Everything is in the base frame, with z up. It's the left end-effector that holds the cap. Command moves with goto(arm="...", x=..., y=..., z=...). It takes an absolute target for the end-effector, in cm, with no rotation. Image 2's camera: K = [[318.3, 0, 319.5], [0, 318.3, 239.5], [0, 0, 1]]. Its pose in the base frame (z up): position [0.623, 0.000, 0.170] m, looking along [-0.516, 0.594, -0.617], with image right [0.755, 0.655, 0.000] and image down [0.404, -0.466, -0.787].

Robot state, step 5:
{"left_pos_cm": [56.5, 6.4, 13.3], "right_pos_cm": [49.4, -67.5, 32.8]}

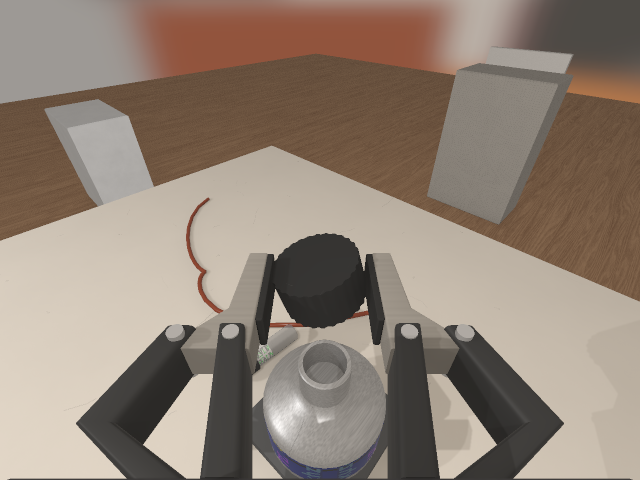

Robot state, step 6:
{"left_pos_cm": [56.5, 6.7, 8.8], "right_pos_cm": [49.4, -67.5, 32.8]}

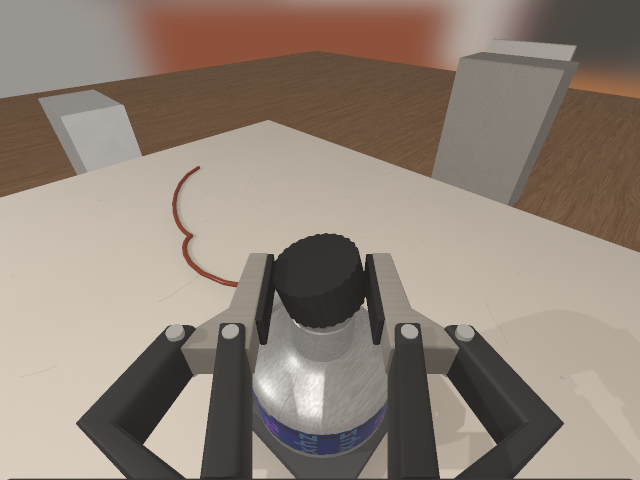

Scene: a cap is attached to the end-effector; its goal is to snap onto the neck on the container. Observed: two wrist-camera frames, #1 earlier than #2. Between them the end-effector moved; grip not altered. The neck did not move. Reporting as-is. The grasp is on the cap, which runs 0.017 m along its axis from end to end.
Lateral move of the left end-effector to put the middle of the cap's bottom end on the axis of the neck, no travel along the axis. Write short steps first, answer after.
Now at [56.5, 6.7, 8.8]
Move by [-0.1, 0.0, 0.0]
x: 56.5 - 0.1 = 56.4
y: 6.7 + 0.0 = 6.7
z: 8.8 + 0.0 = 8.8
Answer: goto(arm="left", x=56.4, y=6.7, z=8.8)
